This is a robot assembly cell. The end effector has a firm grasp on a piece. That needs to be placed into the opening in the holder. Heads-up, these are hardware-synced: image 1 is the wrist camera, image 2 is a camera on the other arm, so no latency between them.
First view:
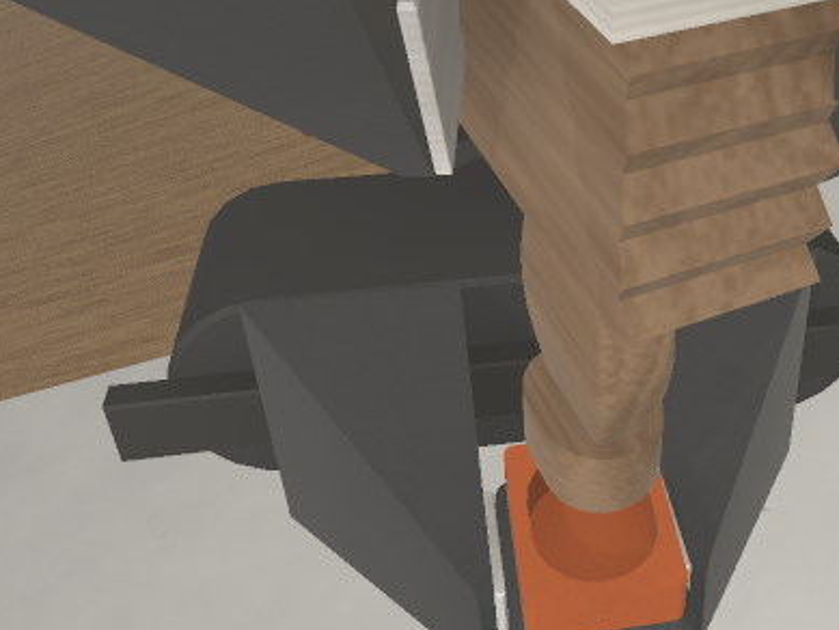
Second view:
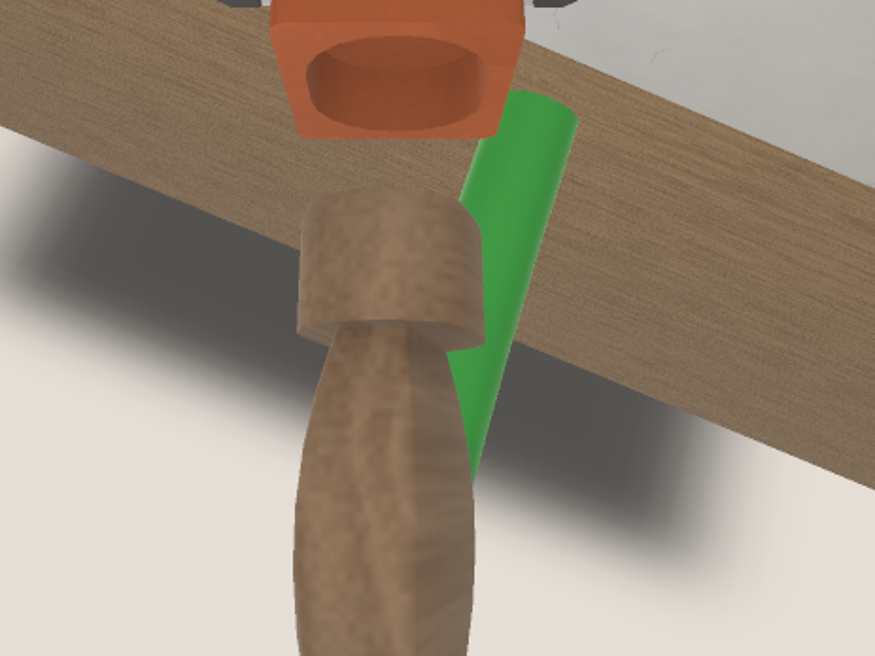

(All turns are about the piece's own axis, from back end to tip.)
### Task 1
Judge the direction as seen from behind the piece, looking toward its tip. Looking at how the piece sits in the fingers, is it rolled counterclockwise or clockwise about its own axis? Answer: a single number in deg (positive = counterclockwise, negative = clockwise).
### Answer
27
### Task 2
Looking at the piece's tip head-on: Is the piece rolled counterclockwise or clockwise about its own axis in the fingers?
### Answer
Clockwise
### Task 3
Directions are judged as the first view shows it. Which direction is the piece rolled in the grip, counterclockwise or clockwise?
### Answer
Counterclockwise
